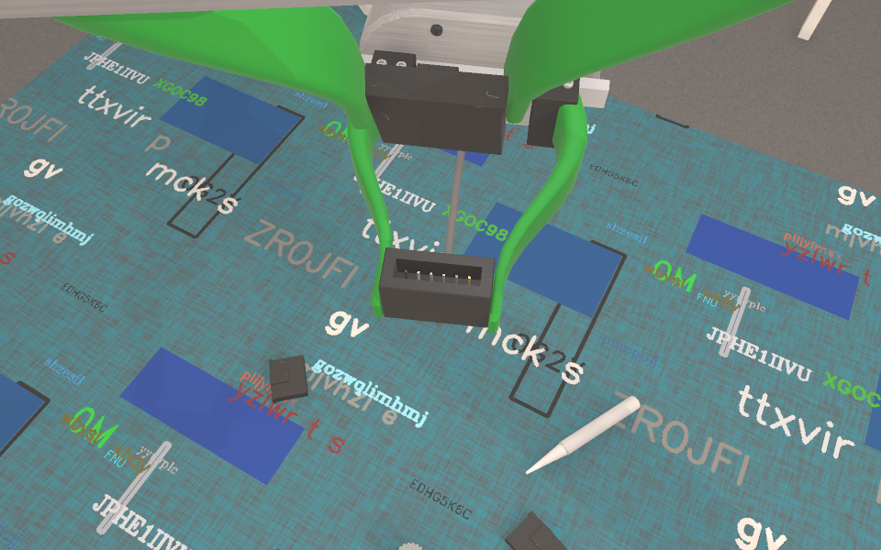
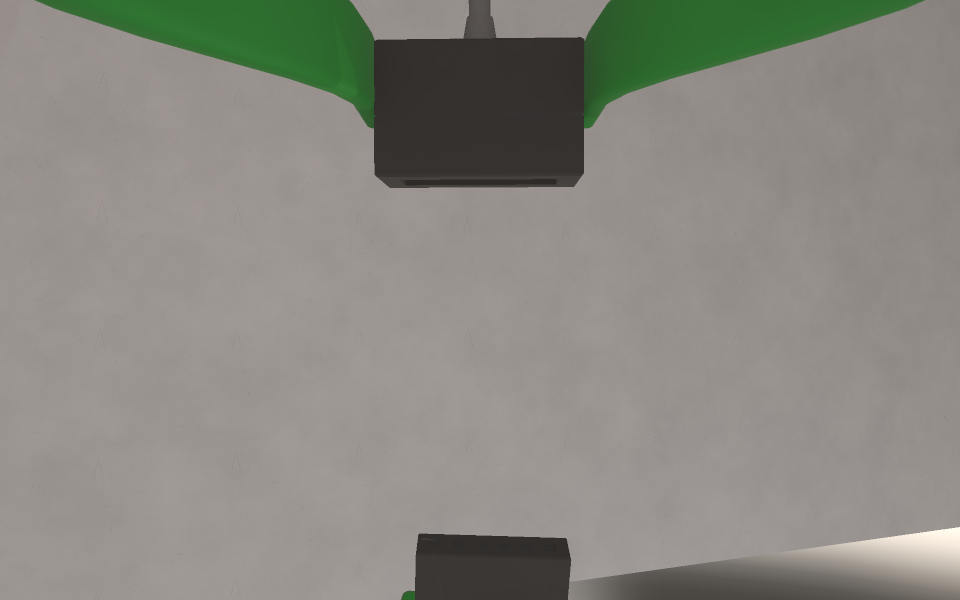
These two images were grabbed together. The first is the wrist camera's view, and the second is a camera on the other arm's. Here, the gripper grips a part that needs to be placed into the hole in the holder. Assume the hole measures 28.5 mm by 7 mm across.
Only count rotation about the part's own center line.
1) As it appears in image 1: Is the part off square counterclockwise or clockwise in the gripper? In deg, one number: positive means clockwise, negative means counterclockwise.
10.8
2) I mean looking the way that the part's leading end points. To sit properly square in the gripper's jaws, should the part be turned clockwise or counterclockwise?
counterclockwise
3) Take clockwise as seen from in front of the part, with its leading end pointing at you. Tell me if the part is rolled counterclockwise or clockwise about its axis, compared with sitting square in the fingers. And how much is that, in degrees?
10.8° counterclockwise
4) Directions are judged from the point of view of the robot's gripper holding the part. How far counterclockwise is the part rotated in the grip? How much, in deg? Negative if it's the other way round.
-10.8
